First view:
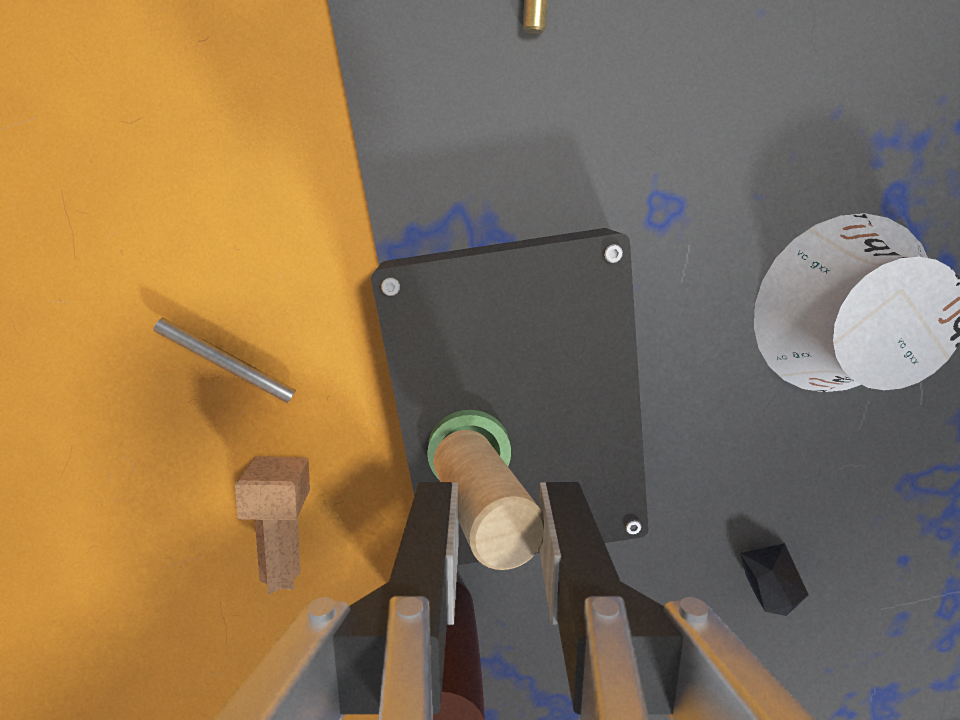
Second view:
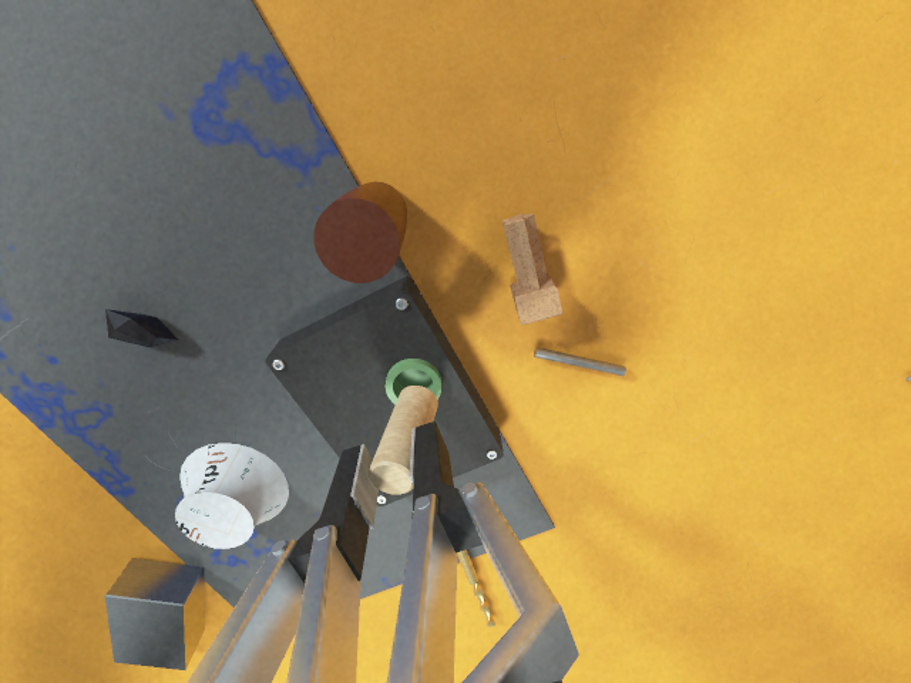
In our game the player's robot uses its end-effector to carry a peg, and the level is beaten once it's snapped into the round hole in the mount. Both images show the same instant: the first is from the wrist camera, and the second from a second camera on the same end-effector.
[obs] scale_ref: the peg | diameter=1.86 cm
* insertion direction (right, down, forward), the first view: [-0.05, -0.30, 0.95]
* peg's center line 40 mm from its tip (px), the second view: (396, 464)
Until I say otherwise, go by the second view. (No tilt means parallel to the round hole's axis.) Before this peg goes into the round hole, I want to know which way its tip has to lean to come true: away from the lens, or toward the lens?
Away from the lens
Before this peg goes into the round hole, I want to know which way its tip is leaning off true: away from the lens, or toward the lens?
Toward the lens
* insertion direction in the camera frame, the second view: [-0.01, -0.43, 0.90]
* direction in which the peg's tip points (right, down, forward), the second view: [0.16, -0.55, 0.82]
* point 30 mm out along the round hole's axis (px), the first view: (472, 503)
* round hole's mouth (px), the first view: (469, 453)
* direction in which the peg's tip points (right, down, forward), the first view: [-0.25, -0.22, 0.94]
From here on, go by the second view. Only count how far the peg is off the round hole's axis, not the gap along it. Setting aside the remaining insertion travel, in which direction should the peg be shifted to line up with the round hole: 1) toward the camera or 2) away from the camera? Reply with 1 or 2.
1
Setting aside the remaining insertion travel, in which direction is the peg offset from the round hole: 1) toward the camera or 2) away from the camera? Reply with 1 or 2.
2
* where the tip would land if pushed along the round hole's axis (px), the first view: (462, 446)
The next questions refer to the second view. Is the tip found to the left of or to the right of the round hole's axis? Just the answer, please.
right
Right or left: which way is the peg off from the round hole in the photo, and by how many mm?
Right, 3.3 mm
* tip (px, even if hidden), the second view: (419, 399)
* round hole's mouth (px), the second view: (413, 387)
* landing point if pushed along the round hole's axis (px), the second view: (419, 390)
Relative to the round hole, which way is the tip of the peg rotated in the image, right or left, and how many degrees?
Right, 9 degrees
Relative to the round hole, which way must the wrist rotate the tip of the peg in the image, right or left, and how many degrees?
Left, 9 degrees
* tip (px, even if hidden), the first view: (462, 457)
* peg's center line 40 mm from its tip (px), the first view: (499, 519)
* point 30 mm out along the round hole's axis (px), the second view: (408, 424)
